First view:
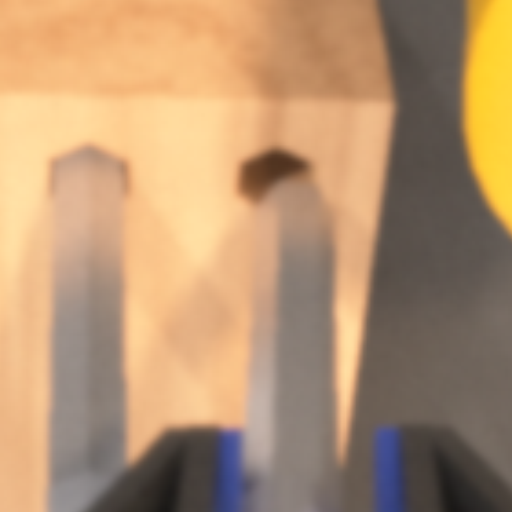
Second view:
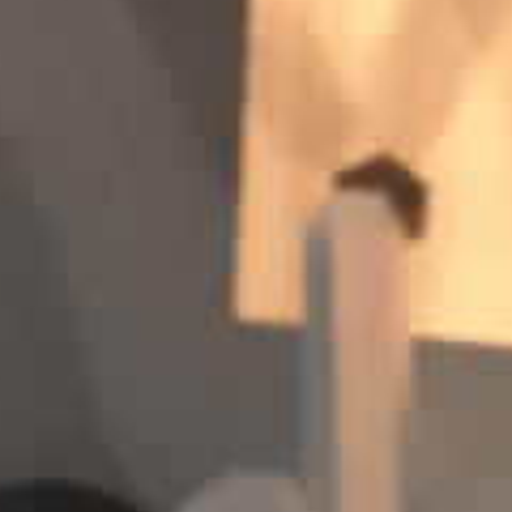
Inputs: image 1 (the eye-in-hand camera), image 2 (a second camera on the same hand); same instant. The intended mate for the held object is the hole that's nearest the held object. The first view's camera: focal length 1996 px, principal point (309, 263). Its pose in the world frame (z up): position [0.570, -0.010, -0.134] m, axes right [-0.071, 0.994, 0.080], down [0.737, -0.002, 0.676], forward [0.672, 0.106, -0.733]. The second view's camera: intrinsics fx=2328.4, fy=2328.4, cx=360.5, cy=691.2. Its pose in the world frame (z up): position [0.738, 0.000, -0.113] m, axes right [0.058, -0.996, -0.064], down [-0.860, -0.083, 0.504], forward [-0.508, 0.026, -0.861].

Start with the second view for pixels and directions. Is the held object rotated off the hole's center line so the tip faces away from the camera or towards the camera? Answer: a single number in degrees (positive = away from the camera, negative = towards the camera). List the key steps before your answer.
If it were straight, the held object would be seen about 19° from end-on
It's seen about 33° from end-on
Its back end leans 33 - 19 = 14° away from the camera, so its tip points towards the camera
Answer: -14
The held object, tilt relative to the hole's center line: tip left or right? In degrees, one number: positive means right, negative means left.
-7
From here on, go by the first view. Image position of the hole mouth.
(275, 181)
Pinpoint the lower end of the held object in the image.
(295, 211)
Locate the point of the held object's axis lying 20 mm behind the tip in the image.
(293, 325)
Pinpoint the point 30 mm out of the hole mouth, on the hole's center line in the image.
(301, 429)
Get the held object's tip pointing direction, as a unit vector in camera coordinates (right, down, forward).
[0.00, -0.47, 0.88]
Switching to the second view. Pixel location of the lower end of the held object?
(354, 225)
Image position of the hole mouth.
(378, 206)
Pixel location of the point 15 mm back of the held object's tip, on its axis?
(357, 356)
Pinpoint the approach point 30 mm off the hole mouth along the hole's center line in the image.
(349, 372)
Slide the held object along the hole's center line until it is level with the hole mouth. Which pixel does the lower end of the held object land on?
(357, 205)
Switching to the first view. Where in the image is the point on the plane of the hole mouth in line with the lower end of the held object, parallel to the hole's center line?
(292, 181)
